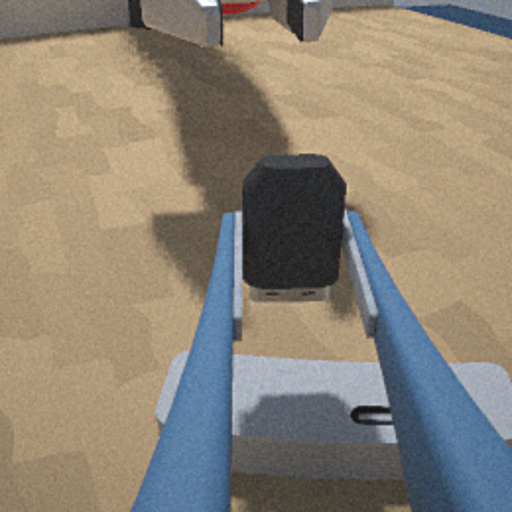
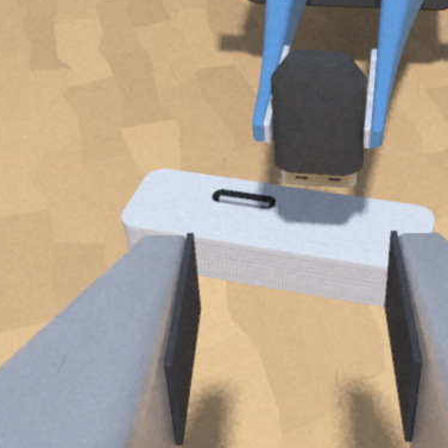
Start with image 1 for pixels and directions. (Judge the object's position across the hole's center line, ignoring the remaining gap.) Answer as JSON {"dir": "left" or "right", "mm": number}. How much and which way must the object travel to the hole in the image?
{"dir": "right", "mm": 30.7}

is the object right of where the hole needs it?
no

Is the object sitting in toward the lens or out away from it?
out

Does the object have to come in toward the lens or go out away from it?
in

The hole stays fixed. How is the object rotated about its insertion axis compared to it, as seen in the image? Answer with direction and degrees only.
counterclockwise 8 degrees

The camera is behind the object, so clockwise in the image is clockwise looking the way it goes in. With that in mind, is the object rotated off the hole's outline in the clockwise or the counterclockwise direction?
It's rotated off in the counterclockwise direction.

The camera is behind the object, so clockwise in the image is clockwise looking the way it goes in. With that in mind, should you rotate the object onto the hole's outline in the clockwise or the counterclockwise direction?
Rotate it in the clockwise direction.
